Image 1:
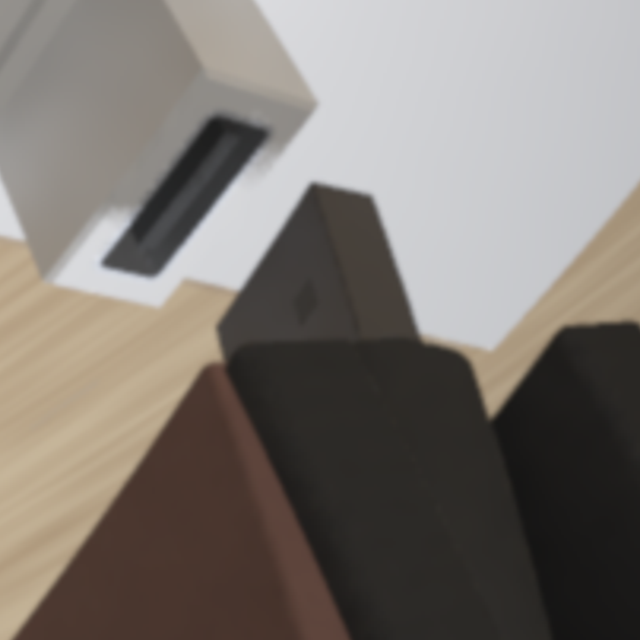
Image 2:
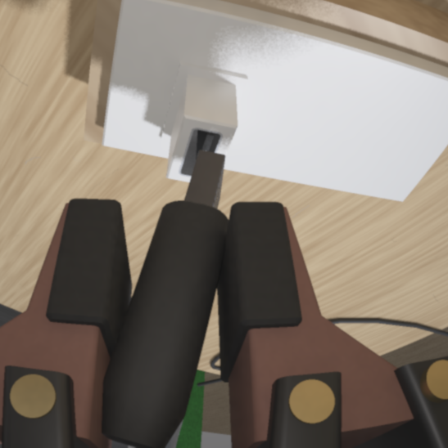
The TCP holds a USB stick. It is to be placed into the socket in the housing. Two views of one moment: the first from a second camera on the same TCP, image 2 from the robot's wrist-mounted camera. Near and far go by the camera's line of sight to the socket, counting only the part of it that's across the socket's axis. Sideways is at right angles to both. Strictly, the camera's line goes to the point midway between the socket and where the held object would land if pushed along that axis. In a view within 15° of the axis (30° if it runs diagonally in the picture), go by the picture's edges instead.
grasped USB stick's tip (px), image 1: (292, 261)
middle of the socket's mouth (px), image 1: (183, 199)
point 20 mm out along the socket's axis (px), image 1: (308, 474)
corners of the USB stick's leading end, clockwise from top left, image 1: (309, 177), (374, 191), (274, 337), (212, 325)
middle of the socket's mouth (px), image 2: (199, 154)
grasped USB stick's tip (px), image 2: (210, 174)
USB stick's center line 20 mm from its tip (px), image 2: (182, 275)
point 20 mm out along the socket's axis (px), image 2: (195, 241)
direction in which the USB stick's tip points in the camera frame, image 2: [0.25, -0.68, 0.69]
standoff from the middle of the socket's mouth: 9 mm
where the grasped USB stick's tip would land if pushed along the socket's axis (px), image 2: (211, 141)
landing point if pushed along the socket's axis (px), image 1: (235, 153)
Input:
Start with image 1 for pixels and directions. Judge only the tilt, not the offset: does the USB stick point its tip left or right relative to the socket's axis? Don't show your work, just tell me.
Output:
right
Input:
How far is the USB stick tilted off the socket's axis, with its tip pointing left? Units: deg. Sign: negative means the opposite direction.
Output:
-9
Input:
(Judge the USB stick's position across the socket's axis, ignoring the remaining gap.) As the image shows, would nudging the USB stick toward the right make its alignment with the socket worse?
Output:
Yes
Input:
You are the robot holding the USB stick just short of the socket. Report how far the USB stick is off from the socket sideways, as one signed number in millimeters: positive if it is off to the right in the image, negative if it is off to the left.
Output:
+4 mm
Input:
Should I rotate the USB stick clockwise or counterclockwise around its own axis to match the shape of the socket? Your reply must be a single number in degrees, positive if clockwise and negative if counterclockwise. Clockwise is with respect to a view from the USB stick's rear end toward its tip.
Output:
11
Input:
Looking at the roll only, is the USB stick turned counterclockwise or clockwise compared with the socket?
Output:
counterclockwise
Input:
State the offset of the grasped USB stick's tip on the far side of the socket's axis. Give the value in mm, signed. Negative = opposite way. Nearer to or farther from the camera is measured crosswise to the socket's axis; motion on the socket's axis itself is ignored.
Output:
-1
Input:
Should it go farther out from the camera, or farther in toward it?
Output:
Farther out from the camera, 1 mm.
